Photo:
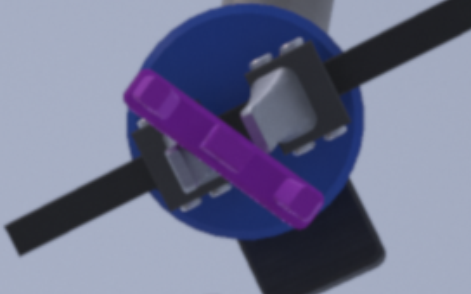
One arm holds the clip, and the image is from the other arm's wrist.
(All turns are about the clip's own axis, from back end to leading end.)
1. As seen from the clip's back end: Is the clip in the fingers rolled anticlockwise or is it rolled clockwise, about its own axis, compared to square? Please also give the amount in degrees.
clockwise, 26.9 deg

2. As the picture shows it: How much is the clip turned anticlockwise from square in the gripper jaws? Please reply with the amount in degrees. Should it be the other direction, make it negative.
+26.9

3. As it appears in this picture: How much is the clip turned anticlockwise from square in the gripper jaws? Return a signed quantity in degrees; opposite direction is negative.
+26.9

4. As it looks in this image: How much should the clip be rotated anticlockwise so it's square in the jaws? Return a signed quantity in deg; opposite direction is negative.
-26.9
